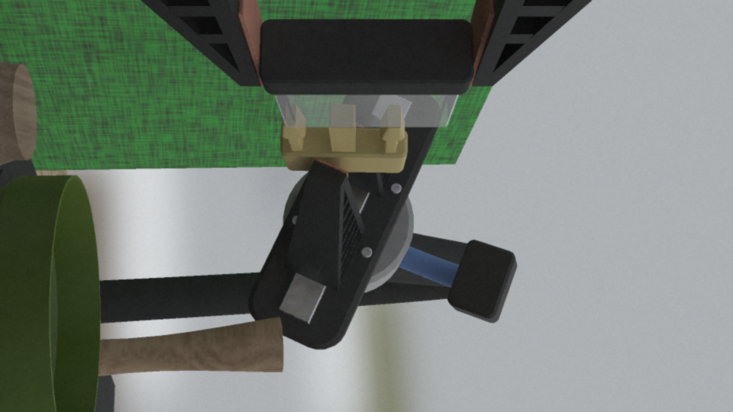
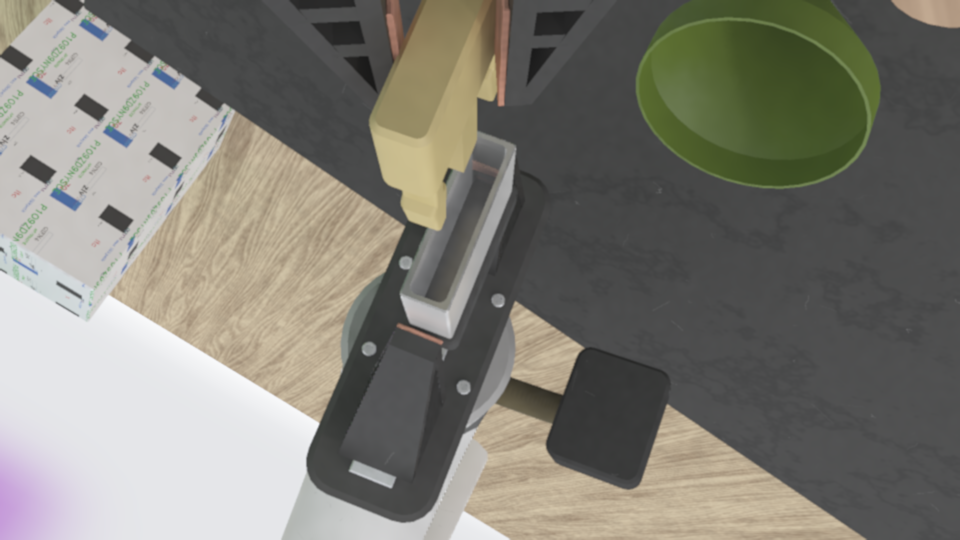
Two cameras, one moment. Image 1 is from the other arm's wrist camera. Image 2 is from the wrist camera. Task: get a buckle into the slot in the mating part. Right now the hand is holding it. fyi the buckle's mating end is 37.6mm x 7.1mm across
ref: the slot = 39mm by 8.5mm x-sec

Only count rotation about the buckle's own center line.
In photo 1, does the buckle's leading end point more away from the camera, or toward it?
toward
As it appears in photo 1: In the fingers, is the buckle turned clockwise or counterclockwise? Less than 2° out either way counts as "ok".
counterclockwise
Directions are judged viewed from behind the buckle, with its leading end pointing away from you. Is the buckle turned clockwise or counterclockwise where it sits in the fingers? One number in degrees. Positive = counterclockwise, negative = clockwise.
-24
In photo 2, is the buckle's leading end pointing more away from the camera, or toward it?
away
